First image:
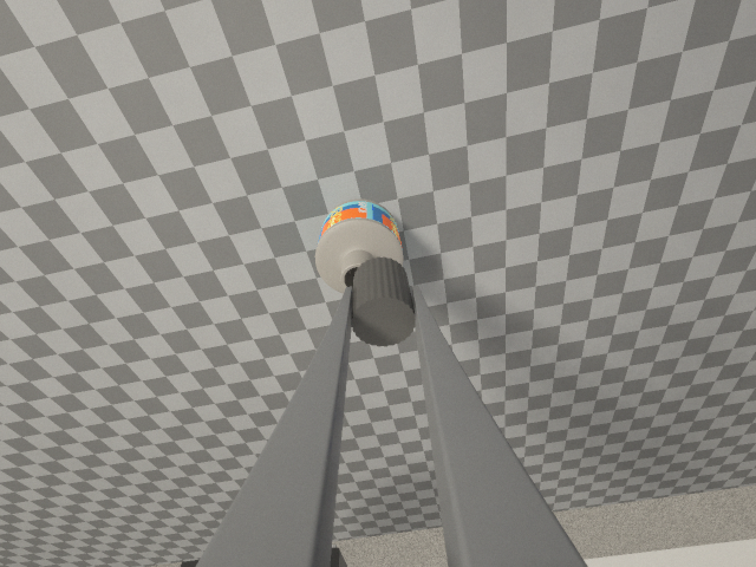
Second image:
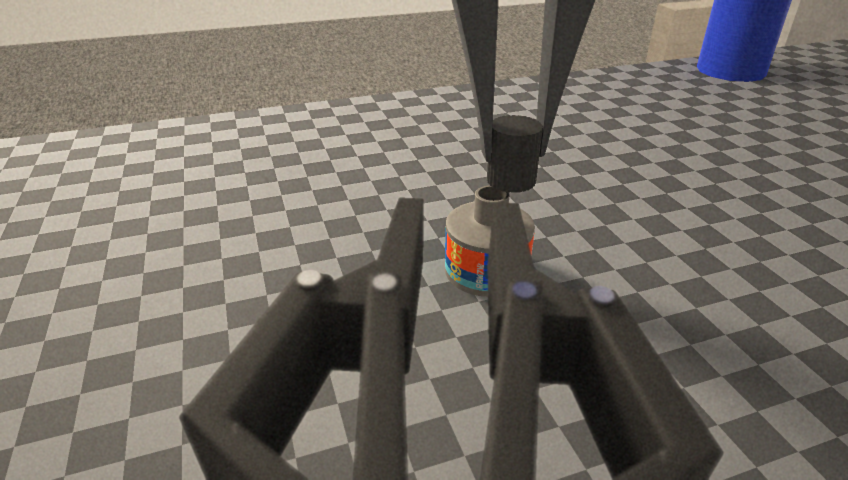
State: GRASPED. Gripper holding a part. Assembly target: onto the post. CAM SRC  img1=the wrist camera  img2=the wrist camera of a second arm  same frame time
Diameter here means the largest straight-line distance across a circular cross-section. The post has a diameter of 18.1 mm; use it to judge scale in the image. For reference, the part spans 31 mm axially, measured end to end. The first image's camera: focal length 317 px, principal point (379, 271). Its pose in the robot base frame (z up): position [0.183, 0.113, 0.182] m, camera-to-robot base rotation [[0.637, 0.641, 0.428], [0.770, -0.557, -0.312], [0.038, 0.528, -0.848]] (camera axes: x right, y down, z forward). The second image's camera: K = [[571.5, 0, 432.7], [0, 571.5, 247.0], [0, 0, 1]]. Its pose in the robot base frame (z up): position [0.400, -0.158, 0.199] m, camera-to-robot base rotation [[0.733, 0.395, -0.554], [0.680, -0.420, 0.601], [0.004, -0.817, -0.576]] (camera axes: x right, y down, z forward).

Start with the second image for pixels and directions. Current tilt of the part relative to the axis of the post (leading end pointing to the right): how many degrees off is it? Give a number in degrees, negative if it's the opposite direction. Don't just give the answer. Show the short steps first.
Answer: Leading end at (511, 180)
30 mm back along its center line: (516, 126)
If it were straight, that would be at (516, 126)
The difference has a component of 0.0 px to the right
At about 2.05 px/mm, that's 0.0 / 2.05 = 0.0 mm
Its back end leans asin(0.0 / 30) = 0° that way
So: 0

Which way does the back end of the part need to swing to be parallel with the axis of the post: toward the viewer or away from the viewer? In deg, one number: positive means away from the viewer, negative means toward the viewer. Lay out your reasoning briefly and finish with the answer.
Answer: Leading end at (511, 180)
30 mm back along its center line: (516, 126)
If it were straight, that would be at (516, 126)
The difference has a component of 0.0 px away from the viewer
At about 0.81 px/mm, that's 0.0 / 0.81 = 0.0 mm
Its back end leans asin(0.0 / 30) = 0° that way
So: 0

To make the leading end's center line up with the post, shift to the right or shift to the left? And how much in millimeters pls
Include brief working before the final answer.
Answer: Leading end at (511, 180), post at (492, 193)
Gap along the axis ≈ 5.4 mm
Pushed straight on, it lands at (510, 189)
Its miss has a component of 17.7 px to the right
Scale that way ≈ 1.92 px/mm
Offset = 17.7 / 1.92 = 9.2 mm
So: 9.2 mm left

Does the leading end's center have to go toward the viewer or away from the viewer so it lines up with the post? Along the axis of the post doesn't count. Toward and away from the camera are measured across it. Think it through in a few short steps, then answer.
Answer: The second image: leading end at (511, 180), post at (492, 193)
The first image: leading end at (380, 280), post at (359, 279)
Let g be the gap along the axis, d the offset away from the second image's camera, and s the offset to the right in the second image
s ≈ 9.2 mm
In the second image it looks 7.4 mm out along the axis: 0.87 g + 0.49 d - 0.01 s = 7.4
In the first image it looks 0.0 mm out along the axis: 0.55 g - 0.82 d + 0.18 s = 0.0
Solving: g = 5.4 mm, d = 5.7 mm
So: Toward
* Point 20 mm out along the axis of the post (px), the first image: (358, 304)
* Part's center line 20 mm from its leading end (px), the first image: (382, 306)
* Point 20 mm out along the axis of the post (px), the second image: (494, 158)
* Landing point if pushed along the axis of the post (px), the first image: (380, 274)

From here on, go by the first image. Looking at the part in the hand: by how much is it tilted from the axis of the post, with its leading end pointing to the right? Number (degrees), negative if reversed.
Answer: 0
